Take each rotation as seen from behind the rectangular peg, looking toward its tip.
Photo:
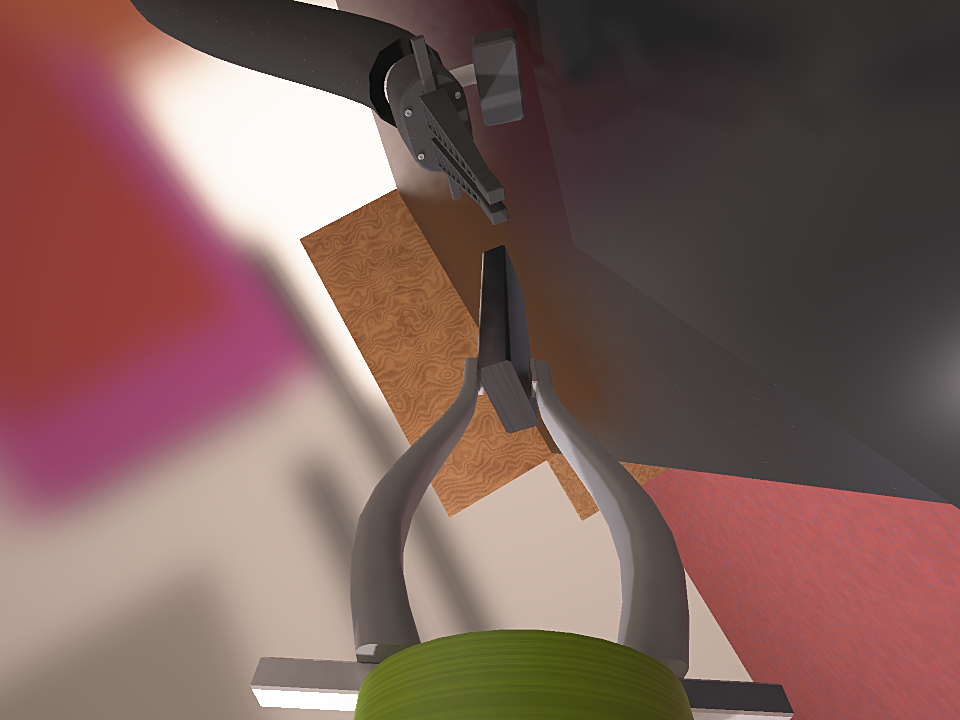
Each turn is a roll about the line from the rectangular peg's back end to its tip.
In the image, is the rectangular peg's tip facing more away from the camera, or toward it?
away
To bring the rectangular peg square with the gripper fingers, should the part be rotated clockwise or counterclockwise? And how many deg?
clockwise, 25 deg
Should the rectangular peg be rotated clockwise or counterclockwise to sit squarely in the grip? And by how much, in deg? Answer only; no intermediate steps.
clockwise, 25 deg
